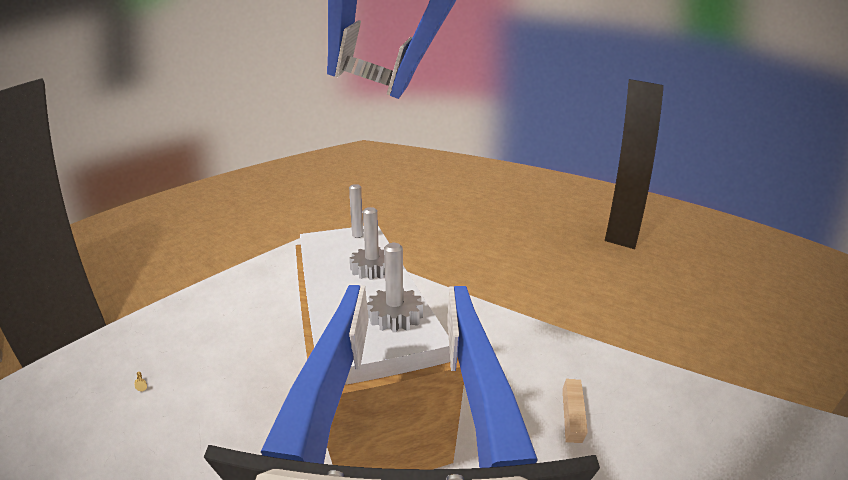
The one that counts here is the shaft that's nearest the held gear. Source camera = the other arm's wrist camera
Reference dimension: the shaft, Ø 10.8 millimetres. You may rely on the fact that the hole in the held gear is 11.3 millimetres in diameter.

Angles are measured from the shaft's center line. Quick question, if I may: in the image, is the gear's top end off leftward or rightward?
It is off 21° rightward.
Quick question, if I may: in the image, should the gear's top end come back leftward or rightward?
It should come back 21° leftward.
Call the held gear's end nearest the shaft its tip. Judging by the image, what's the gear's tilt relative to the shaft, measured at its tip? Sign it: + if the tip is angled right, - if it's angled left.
-21°
